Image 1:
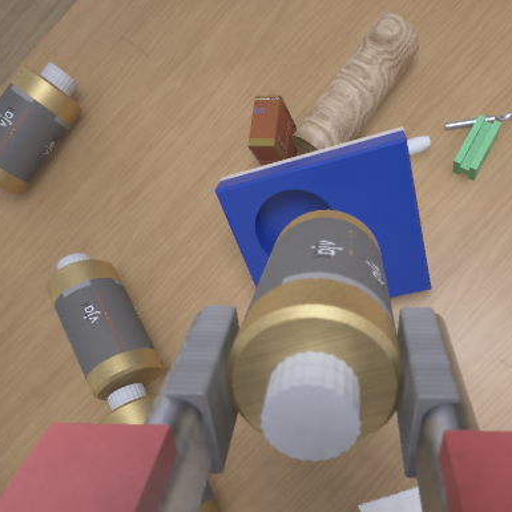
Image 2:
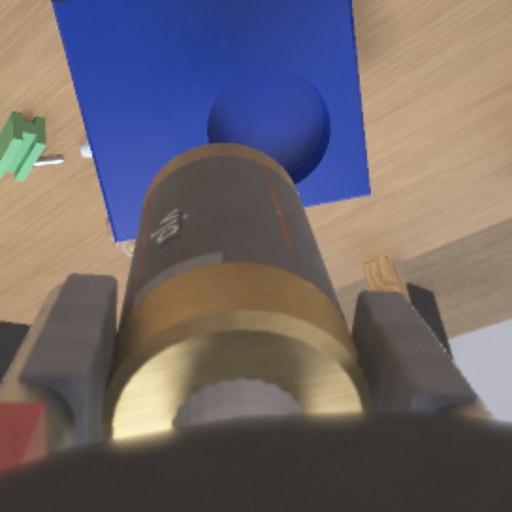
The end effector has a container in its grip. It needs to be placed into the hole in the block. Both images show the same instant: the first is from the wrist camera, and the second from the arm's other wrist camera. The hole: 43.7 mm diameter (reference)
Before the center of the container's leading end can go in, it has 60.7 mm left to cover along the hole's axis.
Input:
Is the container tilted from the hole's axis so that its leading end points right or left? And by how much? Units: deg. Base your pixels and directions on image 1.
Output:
1.4° right

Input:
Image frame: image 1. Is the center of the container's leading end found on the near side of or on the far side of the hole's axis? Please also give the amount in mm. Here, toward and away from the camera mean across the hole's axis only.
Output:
16.3 mm to the near side

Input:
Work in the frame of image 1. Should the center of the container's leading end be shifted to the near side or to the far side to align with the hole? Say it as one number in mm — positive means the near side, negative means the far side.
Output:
-16.3

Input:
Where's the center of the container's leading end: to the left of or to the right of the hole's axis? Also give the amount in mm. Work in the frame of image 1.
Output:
15.4 mm right

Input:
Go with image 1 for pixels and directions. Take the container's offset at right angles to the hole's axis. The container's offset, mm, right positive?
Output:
15.4 mm

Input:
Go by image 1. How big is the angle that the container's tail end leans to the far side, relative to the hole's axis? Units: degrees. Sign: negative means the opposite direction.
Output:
-6.5

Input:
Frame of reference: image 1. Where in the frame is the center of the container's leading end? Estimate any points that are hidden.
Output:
[326, 262]

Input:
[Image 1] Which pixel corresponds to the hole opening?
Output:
[296, 230]

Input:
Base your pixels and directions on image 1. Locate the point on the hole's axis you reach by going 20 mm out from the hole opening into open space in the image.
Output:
[293, 247]

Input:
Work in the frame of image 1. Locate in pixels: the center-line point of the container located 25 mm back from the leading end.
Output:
[324, 288]

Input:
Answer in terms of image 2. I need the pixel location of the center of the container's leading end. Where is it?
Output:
[222, 217]

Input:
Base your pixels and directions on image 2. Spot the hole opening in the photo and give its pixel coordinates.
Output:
[269, 131]

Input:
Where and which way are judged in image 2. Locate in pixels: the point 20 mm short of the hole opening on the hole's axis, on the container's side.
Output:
[275, 142]

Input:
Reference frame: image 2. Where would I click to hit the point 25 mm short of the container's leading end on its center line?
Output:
[225, 261]

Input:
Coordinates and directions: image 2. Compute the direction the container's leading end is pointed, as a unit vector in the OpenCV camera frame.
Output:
[-0.05, -0.47, 0.88]

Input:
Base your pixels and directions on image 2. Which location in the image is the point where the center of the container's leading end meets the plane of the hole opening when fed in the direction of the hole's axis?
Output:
[216, 165]

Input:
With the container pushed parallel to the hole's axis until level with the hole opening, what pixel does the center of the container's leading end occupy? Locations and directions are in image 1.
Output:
[330, 205]
